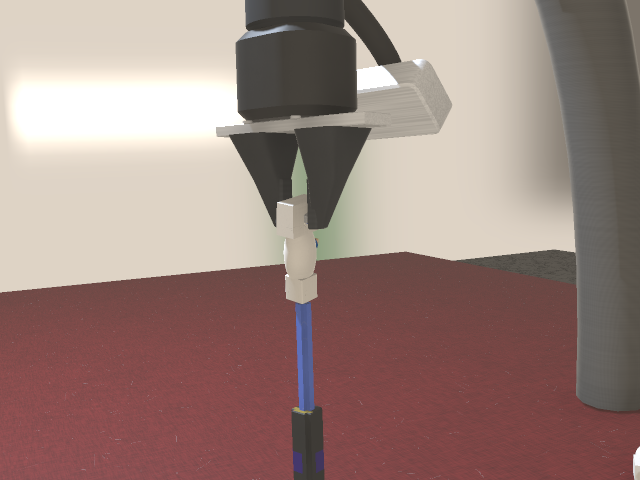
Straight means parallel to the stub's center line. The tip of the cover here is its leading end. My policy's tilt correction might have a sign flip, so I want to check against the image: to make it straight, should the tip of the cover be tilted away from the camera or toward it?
The tip should be tilted toward the camera.
